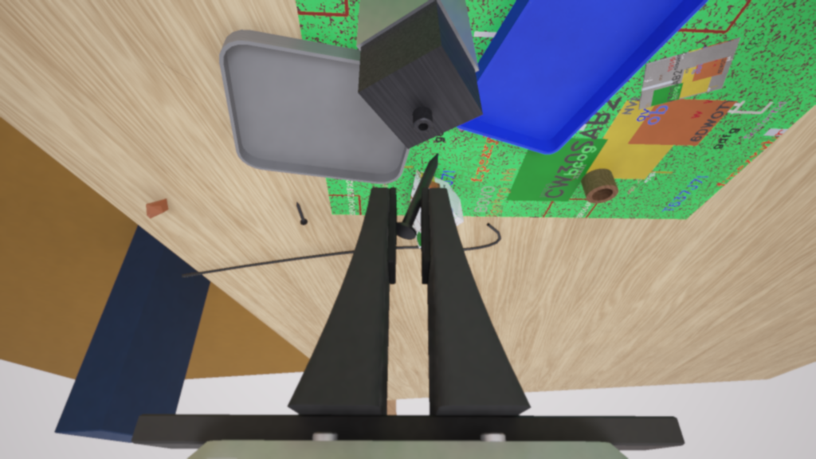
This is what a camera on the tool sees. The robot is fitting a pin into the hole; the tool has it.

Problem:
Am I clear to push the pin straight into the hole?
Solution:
Not yet. Tilt the pin's back end 21° right, pivoting on its tip. Move the pin 4.7 mm left and 4.8 mm away from the camera. Then slide it straight in.
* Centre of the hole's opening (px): (423, 126)
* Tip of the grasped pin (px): (437, 153)
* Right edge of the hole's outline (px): (428, 126)
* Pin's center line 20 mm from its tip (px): (419, 196)
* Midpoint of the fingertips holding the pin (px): (408, 201)
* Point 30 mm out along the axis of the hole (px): (427, 186)
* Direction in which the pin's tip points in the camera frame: [0.34, -0.80, 0.50]
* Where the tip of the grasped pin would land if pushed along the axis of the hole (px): (434, 116)
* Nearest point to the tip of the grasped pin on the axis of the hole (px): (425, 163)
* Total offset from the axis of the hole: 6.7 mm
